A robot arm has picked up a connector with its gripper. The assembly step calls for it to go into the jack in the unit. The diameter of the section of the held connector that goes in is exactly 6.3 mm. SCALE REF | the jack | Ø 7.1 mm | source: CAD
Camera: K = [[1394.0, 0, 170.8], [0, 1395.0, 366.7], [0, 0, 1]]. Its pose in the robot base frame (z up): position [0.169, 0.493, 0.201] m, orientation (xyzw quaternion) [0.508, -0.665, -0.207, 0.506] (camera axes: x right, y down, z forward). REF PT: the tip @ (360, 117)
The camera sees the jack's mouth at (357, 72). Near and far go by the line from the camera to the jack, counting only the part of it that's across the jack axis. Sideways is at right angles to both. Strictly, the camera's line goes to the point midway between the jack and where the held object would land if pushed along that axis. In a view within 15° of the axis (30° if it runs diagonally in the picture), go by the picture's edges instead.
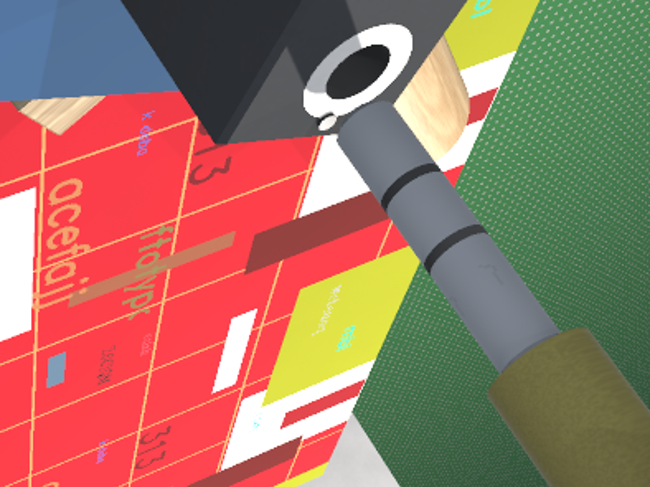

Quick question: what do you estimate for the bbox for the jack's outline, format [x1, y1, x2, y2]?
[325, 43, 390, 99]
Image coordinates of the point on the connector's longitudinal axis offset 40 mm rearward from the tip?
(606, 458)
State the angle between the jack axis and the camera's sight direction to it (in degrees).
61°
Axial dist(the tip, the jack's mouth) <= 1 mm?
no
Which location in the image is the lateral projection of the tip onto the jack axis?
(373, 93)
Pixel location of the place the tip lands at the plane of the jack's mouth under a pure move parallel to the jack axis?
(345, 96)
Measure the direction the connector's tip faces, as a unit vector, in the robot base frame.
[0.00, 0.00, -1.00]
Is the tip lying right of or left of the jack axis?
left
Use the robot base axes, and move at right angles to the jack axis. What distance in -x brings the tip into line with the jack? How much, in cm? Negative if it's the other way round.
-0.32
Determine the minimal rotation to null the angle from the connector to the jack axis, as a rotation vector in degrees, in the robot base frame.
[0, 0, 0]
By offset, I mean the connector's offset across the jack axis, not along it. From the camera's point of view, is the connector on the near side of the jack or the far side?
The far side.
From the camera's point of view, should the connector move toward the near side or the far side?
Toward the near side.
